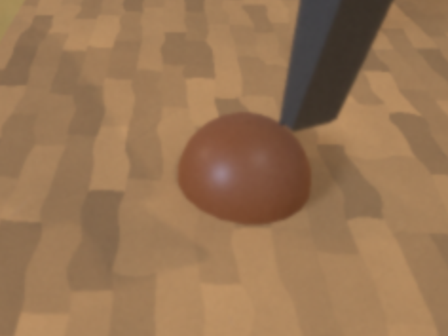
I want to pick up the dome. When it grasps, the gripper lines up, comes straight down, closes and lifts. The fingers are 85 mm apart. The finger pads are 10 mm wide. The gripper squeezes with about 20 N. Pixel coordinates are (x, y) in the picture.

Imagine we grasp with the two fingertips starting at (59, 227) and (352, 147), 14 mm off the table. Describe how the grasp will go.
A finger catches its edge, and pushes it aside.
